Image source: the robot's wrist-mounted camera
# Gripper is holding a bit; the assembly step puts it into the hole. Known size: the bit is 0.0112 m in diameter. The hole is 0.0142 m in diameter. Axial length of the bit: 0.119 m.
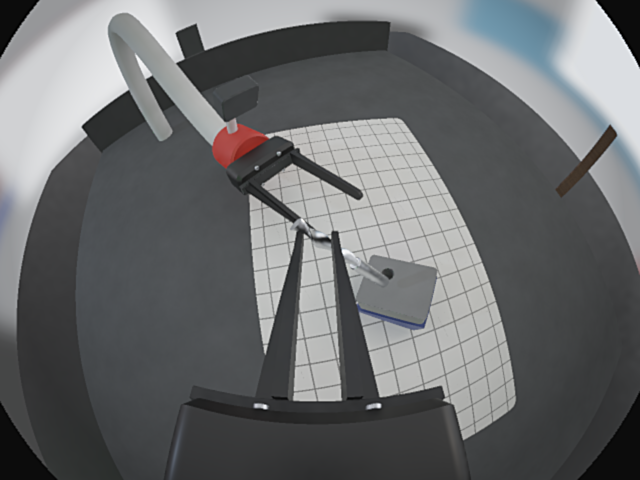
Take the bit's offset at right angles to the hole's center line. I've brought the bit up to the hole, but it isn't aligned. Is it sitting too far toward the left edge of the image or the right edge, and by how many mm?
The left edge, 4.6 mm
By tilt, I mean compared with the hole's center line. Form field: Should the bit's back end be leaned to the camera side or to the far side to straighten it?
The back end should be leaned 4.0° to the camera side.
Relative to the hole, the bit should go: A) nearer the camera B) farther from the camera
B
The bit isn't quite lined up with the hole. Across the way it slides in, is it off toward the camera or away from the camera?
toward
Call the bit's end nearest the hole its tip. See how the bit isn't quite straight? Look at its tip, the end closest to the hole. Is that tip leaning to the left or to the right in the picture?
Right
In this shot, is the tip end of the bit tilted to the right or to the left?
It's tilted to the right.
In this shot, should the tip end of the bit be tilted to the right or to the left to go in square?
It should be tilted to the left.
